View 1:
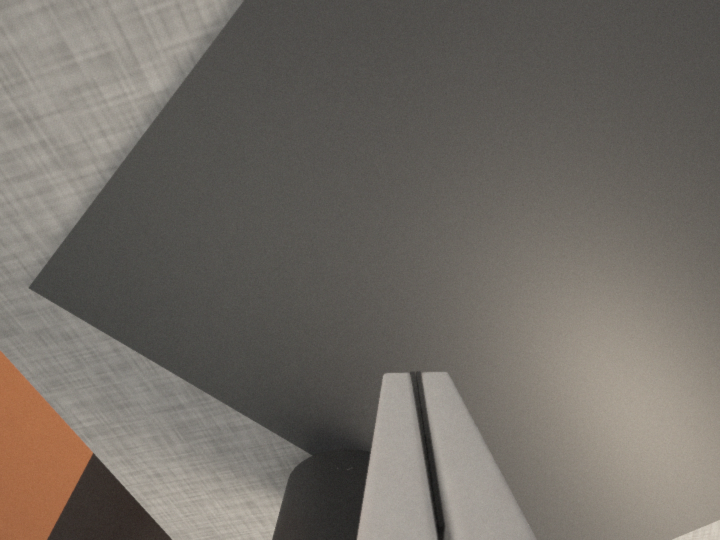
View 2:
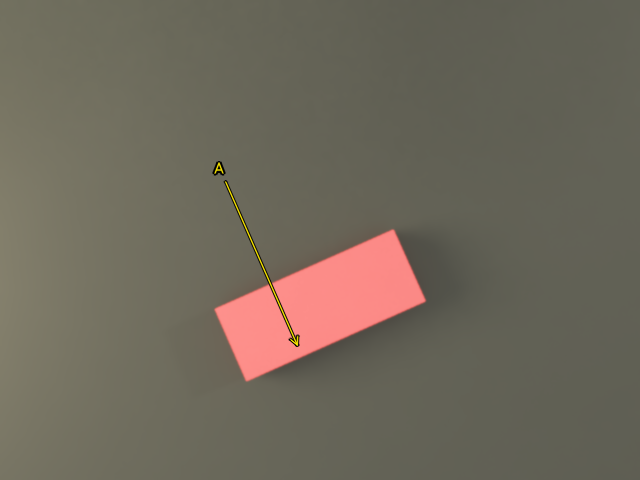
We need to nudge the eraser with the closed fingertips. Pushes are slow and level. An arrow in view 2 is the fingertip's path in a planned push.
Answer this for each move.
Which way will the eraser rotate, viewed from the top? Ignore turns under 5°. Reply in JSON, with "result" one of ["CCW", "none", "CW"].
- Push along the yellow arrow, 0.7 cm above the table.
{"result": "CCW"}
